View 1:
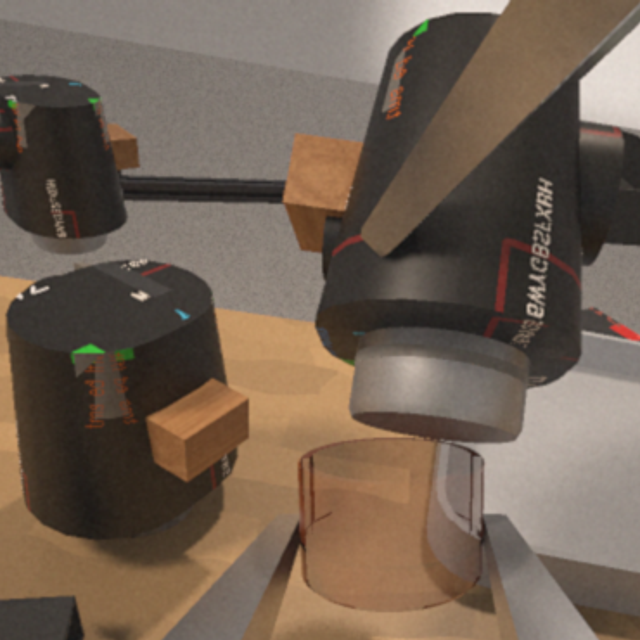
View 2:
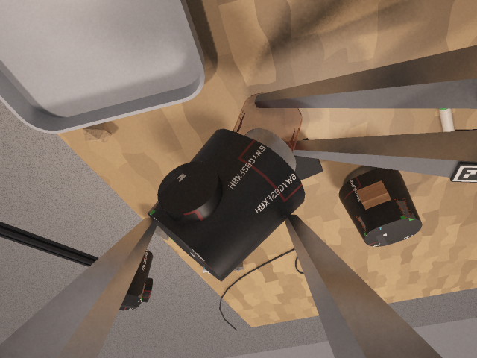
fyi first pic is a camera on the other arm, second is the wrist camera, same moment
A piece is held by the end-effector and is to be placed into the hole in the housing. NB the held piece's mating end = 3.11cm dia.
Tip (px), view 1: (433, 428)
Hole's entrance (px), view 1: (391, 457)
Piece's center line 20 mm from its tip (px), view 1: (448, 321)
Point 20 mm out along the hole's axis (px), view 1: (390, 355)
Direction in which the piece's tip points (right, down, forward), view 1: [-0.14, 0.98, -0.16]
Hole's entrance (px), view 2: (261, 146)
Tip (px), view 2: (271, 150)
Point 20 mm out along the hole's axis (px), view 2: (250, 176)
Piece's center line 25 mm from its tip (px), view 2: (241, 184)
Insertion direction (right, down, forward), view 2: [0.31, -0.85, 0.42]
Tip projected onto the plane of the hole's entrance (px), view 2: (276, 138)
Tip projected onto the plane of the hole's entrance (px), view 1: (433, 472)
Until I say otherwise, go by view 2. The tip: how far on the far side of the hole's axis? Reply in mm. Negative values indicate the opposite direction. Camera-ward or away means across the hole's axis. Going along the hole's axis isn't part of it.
-11.6
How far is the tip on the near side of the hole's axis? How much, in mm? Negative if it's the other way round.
11.6
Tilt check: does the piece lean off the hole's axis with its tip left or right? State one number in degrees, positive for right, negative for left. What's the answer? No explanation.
21
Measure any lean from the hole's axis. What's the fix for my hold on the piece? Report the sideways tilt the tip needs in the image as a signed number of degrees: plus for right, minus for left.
-21°
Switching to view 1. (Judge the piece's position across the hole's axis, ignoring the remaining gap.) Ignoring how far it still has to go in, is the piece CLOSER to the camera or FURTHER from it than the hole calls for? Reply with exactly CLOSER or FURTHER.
CLOSER
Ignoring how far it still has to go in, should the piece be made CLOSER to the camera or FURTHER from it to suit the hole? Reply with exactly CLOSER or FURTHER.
FURTHER
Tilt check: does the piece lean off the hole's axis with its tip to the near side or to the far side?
Near side
